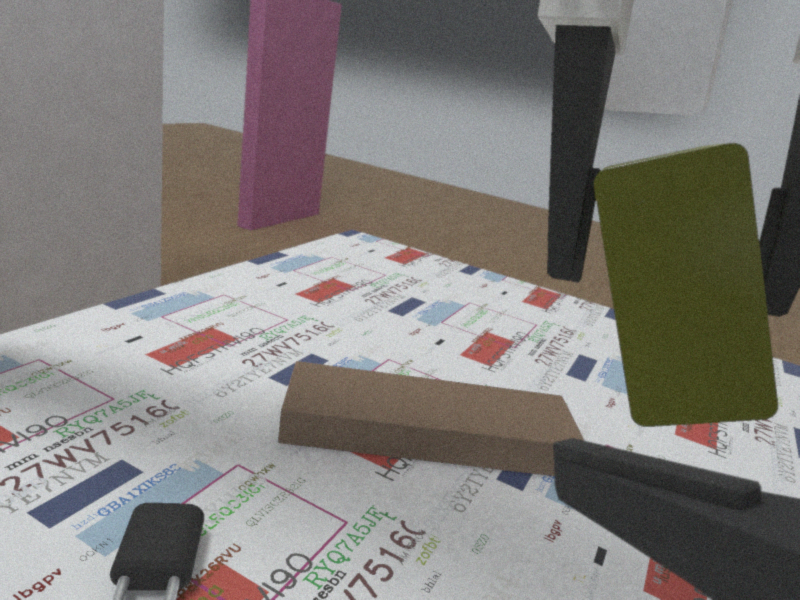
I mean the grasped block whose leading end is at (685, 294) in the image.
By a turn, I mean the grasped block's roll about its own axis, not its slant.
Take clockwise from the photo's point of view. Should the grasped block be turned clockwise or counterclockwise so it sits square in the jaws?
Clockwise
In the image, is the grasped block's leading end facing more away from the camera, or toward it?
Toward
